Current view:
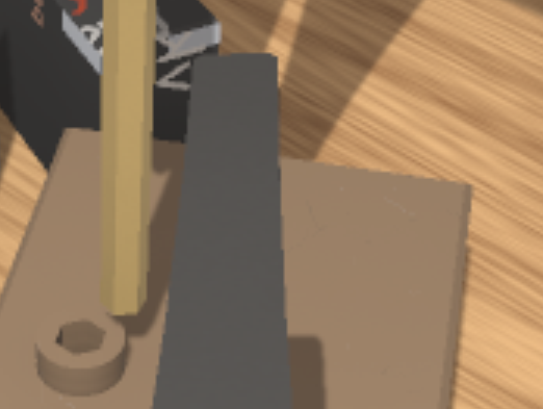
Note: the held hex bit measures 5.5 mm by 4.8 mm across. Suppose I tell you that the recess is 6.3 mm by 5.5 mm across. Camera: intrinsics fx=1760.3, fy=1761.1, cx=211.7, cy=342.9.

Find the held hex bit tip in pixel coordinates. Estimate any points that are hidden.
[123, 302]

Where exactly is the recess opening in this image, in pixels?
[80, 337]

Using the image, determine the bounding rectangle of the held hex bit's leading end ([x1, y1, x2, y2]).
[101, 288, 145, 317]

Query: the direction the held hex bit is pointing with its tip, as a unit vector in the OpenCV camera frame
[-0.05, 0.70, 0.71]

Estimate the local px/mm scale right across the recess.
8.3

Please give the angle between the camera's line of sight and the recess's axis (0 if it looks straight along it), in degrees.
45.8

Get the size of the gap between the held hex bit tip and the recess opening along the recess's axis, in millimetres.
3

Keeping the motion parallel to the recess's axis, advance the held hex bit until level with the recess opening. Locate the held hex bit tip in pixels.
[123, 322]

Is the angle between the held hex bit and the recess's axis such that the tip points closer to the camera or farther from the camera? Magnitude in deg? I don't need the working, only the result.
0.9 deg farther

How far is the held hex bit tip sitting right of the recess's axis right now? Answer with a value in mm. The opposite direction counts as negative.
5

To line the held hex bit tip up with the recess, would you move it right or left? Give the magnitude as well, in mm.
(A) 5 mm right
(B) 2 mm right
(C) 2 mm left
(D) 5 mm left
D

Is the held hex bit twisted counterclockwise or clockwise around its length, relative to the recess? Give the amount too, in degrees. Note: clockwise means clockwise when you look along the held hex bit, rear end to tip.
11.7 deg clockwise

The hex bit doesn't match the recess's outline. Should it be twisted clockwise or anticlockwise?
anticlockwise

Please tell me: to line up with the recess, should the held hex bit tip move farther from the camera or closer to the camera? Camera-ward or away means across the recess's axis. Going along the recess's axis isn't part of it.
Closer

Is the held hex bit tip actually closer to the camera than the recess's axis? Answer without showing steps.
No

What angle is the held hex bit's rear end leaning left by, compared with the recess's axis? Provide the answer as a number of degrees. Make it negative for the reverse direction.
-0.7
